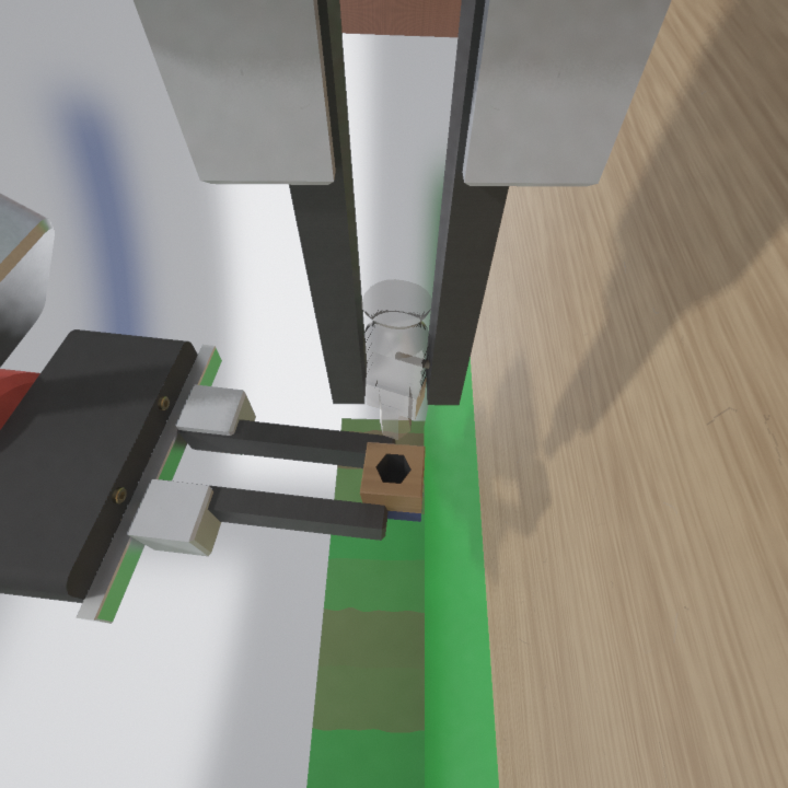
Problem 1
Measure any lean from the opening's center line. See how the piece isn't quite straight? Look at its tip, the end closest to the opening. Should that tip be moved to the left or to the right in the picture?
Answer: Right

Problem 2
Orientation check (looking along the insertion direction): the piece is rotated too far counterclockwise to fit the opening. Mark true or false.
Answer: False

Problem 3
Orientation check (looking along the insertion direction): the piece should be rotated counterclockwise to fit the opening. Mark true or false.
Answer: True

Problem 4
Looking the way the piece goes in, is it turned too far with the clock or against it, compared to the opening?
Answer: With it

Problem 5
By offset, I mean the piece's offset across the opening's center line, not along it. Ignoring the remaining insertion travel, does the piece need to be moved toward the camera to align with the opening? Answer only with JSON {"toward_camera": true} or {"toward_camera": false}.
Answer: {"toward_camera": true}

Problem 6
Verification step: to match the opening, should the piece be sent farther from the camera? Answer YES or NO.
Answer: NO

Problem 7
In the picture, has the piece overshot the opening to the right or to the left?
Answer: It has overshot to the right.

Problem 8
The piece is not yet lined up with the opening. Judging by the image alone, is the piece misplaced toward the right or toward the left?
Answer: Toward the right

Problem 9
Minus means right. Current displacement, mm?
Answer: -1.7 mm
